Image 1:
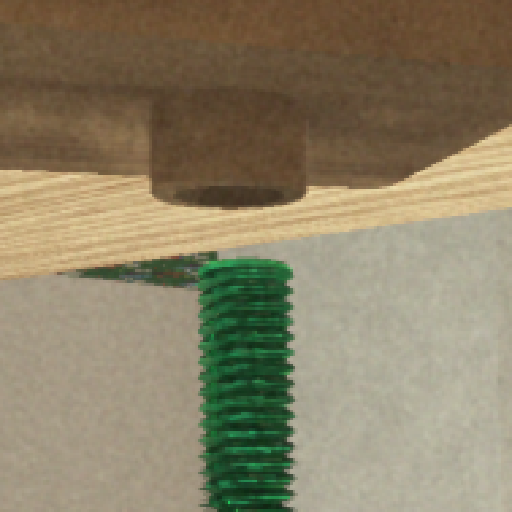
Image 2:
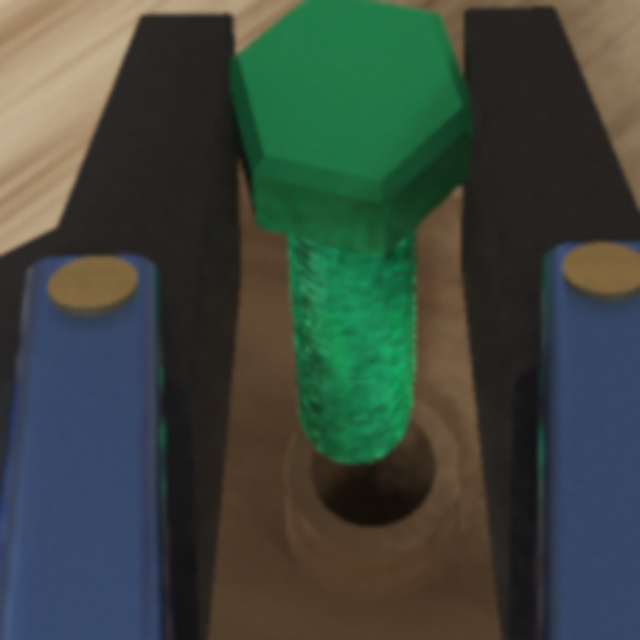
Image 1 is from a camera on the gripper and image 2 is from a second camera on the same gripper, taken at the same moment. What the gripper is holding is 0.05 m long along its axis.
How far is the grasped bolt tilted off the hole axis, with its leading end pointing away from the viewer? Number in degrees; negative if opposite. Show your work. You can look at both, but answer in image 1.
If it were straight, the grasped bolt would be seen about 82° from end-on
It's seen about 76° from end-on
Its back end leans 82 - 76 = 6° toward the viewer, so its leading end points away from the viewer
Final answer: 6
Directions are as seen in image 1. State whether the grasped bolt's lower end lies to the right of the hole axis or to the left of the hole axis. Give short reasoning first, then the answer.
Leading end at [245, 268], hole at [229, 196]
Gap along the axis ≈ 7.2 mm
Pushed straight in, it lands at [244, 198]
Its miss has a component of 15.3 px to the right
Scale that way ≈ 9.83 px/mm
Offset = 15.3 / 9.83 = 1.6 mm
Final answer: right
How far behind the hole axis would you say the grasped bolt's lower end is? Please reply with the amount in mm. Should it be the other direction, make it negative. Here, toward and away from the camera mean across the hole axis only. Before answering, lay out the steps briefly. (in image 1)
Image 1: leading end at [245, 268], hole at [229, 196]
Image 2: leading end at [355, 410], hole at [373, 466]
Let g be the gap along the axis, d the offset away from image 1's camera, and s the offset to the right in image 1
s ≈ 1.6 mm
In image 1 it looks 7.3 mm out along the axis: 0.98 g + 0.18 d = 7.3
In image 2 it looks 4.6 mm out along the axis: 0.48 g + 0.88 d - 0.01 s = 4.6
Solving: g = 7.2 mm, d = 1.3 mm
Final answer: 1.3
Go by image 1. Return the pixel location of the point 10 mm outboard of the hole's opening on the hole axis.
[229, 293]
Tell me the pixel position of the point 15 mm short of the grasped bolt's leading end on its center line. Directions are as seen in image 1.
[247, 413]
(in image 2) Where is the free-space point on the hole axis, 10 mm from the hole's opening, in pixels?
[373, 405]
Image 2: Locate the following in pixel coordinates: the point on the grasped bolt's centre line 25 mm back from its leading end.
[353, 266]
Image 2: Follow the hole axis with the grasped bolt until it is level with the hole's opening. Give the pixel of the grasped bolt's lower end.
[355, 453]
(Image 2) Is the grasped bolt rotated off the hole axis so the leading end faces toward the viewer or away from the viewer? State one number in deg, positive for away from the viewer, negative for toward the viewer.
6
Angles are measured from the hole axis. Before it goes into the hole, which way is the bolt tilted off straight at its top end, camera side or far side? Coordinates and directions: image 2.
Camera side
